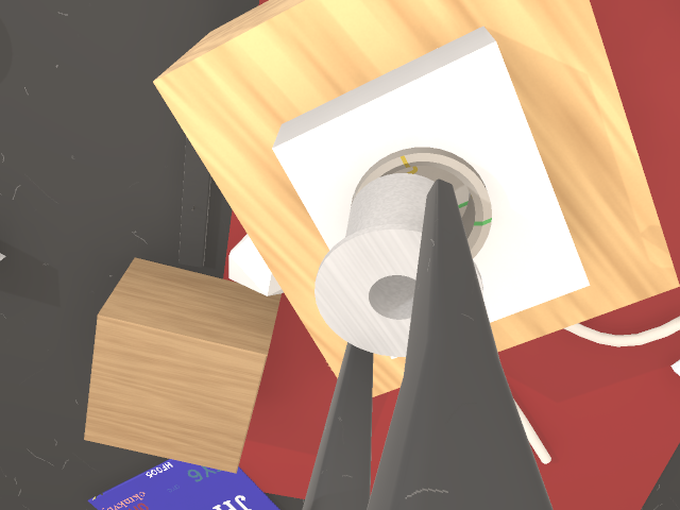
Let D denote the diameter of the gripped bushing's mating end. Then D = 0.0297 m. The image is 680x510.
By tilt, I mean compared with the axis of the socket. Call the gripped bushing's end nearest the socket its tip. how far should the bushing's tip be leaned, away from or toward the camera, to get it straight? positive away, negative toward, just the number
+9°

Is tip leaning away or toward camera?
toward

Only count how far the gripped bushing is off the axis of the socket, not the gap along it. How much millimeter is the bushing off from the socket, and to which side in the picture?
4.9 mm to the left

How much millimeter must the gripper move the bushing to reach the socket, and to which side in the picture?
4.9 mm to the right

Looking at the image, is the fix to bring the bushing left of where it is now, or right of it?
The fix is to bring it right.

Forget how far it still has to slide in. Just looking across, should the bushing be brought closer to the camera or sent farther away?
farther away

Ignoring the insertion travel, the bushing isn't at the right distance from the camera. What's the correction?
Move it farther from the camera.

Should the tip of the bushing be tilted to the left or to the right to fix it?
The tip should be tilted to the left.
